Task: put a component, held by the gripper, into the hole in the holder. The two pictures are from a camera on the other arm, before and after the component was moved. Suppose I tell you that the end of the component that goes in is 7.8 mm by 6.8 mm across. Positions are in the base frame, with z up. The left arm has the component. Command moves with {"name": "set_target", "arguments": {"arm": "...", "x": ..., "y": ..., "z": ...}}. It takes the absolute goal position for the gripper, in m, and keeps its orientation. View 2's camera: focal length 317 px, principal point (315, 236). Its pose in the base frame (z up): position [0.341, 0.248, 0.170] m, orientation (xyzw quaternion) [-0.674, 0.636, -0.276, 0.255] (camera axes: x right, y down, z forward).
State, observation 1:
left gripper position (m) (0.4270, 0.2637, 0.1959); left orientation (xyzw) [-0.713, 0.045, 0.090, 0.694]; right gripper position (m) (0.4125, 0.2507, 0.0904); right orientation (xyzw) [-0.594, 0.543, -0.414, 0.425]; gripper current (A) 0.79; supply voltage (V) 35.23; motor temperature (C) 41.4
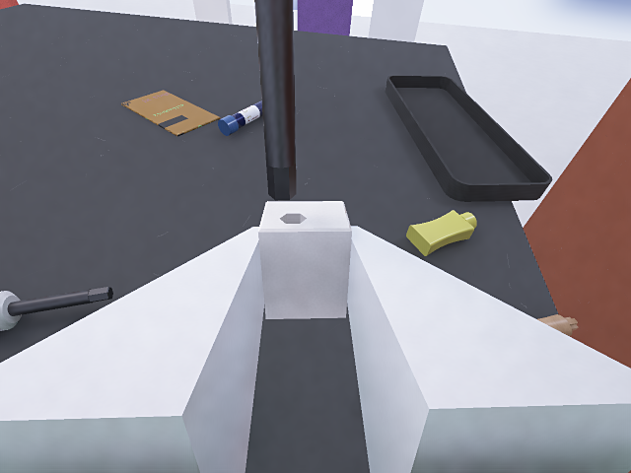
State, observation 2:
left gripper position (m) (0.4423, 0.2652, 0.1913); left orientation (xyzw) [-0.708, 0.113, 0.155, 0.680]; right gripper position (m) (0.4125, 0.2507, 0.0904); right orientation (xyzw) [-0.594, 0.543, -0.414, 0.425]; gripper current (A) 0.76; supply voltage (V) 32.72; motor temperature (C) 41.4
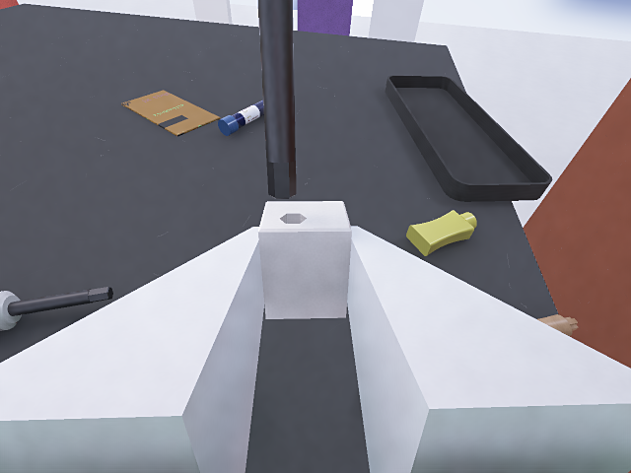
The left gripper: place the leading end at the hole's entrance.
{"name": "set_target", "arguments": {"arm": "left", "x": 0.4406, "y": 0.2621, "z": 0.1845}}

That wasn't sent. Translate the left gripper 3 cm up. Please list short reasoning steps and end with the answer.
Now at (0.4423, 0.2652, 0.1913)
Move by (0.0000, 0.0000, 0.0300)
x: 0.4423 + 0.0000 = 0.4423
y: 0.2652 + 0.0000 = 0.2652
z: 0.1913 + 0.0300 = 0.2213
Answer: {"name": "set_target", "arguments": {"arm": "left", "x": 0.4423, "y": 0.2652, "z": 0.2213}}

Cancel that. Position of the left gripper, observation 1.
(0.4270, 0.2637, 0.1959)

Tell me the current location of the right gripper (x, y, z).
(0.4125, 0.2507, 0.0904)
